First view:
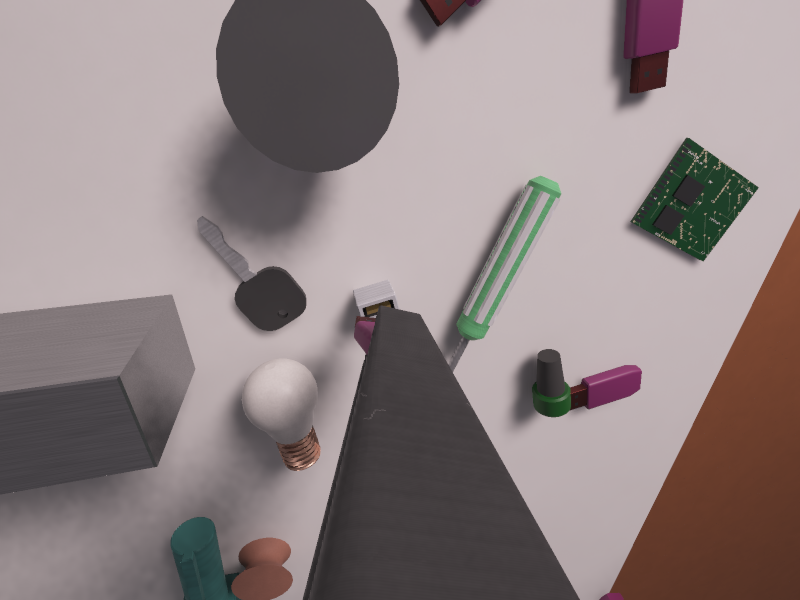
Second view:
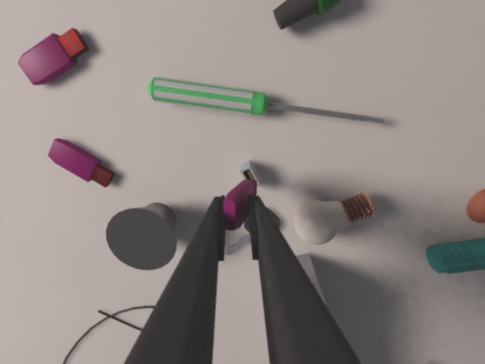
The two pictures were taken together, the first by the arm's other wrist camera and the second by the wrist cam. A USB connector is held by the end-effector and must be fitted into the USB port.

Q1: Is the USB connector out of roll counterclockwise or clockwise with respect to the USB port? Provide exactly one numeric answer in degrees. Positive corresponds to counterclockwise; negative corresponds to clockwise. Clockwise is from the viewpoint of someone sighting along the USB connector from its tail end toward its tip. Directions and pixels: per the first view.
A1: -28

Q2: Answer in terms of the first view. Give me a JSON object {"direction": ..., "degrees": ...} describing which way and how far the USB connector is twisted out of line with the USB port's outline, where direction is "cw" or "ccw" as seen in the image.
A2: {"direction": "cw", "degrees": 28}
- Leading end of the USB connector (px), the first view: (371, 323)
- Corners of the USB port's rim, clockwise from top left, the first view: (362, 308), (392, 298), (395, 309), (365, 318)
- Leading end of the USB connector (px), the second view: (253, 189)
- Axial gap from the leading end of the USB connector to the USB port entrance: 8.8 mm
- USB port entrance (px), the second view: (250, 178)

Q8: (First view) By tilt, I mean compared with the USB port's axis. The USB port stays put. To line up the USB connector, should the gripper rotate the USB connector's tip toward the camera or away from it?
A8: Rotate the tip 10° toward the camera.

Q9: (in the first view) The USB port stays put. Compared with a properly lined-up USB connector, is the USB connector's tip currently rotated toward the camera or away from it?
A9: The tip is rotated 10° away from the camera.
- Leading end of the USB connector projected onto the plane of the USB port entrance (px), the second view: (253, 184)

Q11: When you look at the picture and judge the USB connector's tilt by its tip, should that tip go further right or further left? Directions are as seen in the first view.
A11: The tip should go further right.
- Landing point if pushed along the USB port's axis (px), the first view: (367, 312)
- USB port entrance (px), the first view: (378, 308)
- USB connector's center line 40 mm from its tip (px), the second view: (231, 213)
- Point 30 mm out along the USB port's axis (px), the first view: (393, 350)
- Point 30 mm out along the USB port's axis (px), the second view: (248, 196)
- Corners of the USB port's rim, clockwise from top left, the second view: (242, 171), (249, 168), (257, 184), (251, 187)
